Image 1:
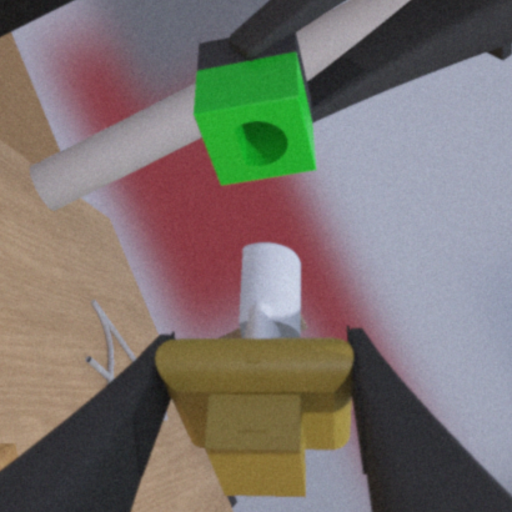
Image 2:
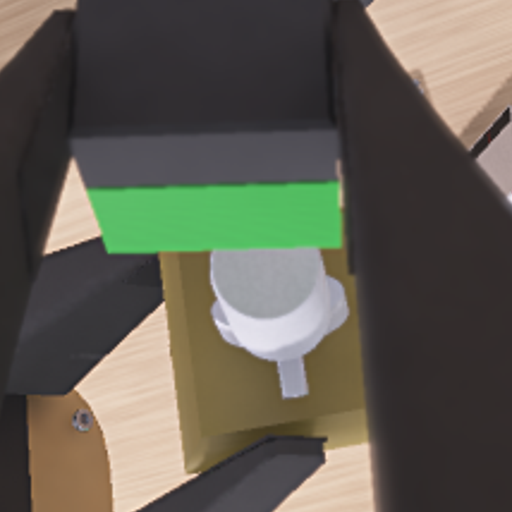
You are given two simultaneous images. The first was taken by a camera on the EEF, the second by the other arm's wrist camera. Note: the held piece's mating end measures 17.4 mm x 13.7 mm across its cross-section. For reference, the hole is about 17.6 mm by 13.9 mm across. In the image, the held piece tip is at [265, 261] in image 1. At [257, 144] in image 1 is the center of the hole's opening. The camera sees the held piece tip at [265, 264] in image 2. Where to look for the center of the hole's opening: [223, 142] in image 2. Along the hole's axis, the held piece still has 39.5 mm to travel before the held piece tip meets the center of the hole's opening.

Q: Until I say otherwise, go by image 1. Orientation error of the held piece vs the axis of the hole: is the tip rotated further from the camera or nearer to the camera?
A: nearer
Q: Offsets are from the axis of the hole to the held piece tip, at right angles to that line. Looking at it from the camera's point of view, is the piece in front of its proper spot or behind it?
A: behind
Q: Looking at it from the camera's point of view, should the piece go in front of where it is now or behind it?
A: front
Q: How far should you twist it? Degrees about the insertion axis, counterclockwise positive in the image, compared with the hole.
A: +8
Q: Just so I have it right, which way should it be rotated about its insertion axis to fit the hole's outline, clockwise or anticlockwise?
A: Anticlockwise
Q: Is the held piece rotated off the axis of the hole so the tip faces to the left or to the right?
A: right
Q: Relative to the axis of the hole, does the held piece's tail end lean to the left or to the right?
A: left
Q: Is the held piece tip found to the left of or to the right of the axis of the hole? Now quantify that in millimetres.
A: right, 2.1 mm
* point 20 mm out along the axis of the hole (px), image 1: [257, 196]
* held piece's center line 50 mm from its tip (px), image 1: [259, 460]
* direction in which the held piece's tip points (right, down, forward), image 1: [0.05, -0.80, 0.60]
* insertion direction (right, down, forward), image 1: [0.02, -0.76, 0.65]
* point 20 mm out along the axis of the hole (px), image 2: [234, 204]
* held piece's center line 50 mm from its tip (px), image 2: [295, 353]
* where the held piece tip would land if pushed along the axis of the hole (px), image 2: [248, 151]
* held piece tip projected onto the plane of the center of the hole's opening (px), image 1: [264, 151]
